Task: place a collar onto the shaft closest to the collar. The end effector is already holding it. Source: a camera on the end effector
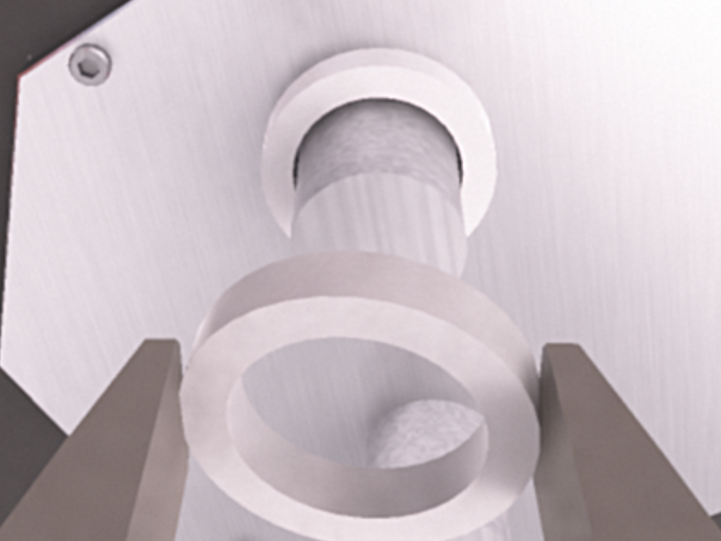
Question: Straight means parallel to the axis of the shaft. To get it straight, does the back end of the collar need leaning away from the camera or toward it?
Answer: Toward the camera
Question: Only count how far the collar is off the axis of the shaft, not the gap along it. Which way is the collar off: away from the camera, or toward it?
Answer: toward
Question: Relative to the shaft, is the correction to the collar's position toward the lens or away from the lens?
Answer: Away from the lens
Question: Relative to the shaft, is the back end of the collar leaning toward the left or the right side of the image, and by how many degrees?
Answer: Toward the left side, 6 degrees
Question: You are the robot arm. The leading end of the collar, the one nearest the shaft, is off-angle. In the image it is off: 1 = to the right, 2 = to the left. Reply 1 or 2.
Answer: 1
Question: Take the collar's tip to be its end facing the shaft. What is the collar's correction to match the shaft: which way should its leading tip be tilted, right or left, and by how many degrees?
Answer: Left, 6 degrees
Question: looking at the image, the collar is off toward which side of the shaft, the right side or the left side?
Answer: the left side
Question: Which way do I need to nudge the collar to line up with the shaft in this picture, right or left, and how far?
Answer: Right, 2 mm
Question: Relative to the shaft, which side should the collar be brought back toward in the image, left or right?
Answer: Right
